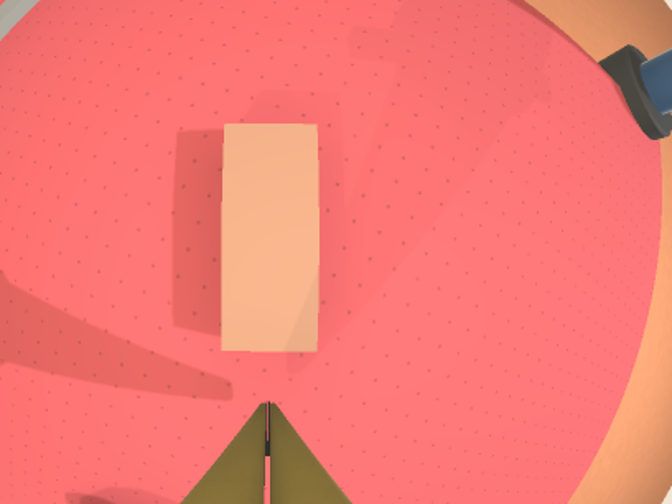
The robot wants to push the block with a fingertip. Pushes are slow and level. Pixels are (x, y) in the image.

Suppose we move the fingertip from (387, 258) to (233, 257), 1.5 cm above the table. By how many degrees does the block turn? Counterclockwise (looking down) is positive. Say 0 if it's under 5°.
-27
